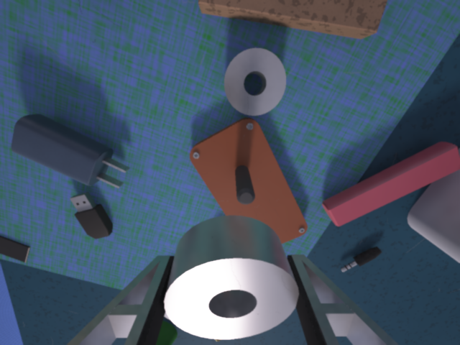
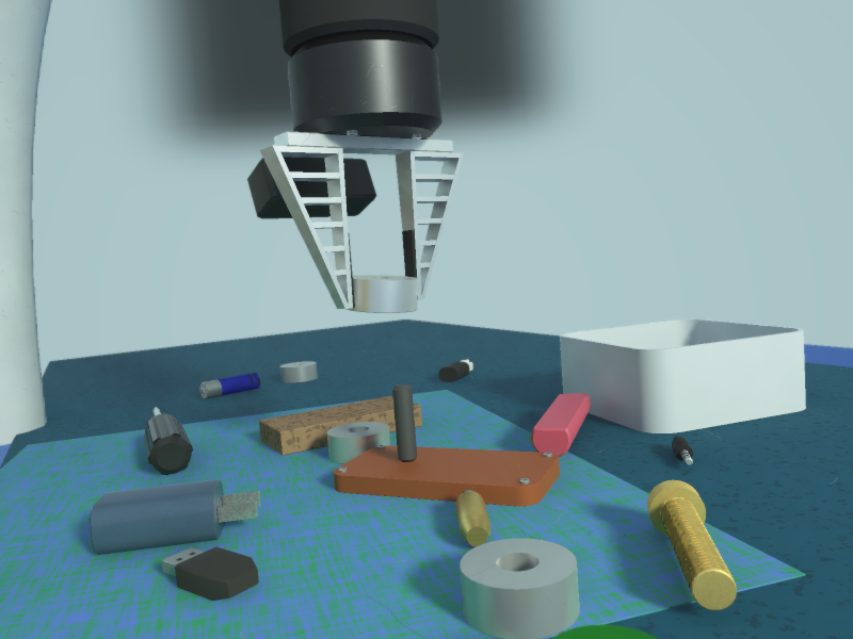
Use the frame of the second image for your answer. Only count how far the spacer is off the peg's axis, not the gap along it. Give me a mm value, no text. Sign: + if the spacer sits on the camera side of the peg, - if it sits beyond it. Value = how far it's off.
5
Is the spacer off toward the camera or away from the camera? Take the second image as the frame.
toward the camera
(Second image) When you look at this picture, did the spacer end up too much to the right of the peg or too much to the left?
left
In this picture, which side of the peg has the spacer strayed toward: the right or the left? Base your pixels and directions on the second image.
It has strayed toward the left.
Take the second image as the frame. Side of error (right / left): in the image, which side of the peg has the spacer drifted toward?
Left
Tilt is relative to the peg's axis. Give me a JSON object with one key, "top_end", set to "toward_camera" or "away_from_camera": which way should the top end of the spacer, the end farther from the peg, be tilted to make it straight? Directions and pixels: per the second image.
{"top_end": "away_from_camera"}
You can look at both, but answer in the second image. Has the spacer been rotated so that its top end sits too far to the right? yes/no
yes
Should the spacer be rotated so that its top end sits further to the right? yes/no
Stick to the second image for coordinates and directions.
no
